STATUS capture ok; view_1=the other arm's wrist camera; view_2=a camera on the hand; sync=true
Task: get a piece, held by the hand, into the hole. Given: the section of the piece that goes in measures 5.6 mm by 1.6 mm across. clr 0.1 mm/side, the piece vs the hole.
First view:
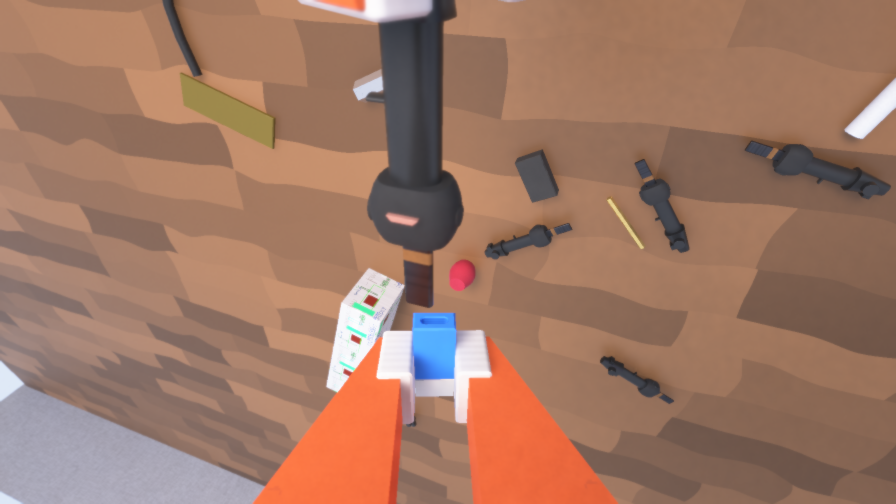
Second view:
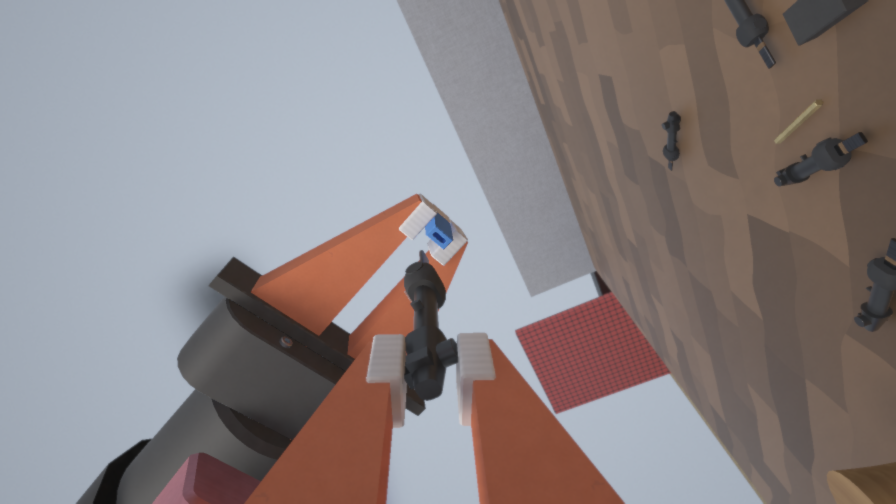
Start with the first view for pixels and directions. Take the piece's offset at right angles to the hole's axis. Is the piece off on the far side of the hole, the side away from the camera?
No

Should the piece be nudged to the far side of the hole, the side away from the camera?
Yes

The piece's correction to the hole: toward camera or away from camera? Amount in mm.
Away from camera, 5.5 mm.

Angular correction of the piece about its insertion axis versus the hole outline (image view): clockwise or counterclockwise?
counterclockwise

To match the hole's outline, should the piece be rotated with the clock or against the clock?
against

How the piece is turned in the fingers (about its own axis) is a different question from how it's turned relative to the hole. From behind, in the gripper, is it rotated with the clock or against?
against

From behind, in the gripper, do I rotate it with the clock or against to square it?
with

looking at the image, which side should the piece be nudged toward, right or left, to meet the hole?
right
